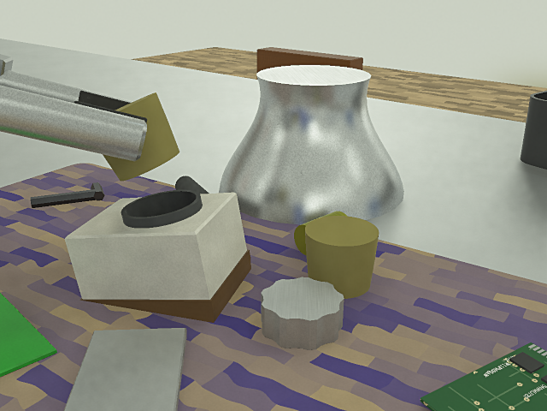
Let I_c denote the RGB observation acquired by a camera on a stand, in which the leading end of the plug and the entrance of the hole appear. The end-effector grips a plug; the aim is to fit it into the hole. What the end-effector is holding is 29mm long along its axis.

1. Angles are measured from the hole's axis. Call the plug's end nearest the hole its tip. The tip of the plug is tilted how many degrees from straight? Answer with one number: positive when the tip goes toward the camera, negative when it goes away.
+6°

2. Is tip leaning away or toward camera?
toward

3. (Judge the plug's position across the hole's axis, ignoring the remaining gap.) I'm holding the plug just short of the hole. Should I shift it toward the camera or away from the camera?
I should shift it toward the camera.

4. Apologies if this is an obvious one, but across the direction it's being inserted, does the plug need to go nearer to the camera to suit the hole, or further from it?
nearer

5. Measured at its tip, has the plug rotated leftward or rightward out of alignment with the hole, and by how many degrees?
Rightward, 14°

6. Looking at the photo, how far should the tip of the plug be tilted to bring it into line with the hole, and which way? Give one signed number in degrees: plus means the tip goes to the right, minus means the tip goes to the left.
-14°

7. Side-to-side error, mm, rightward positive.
-1.1 mm
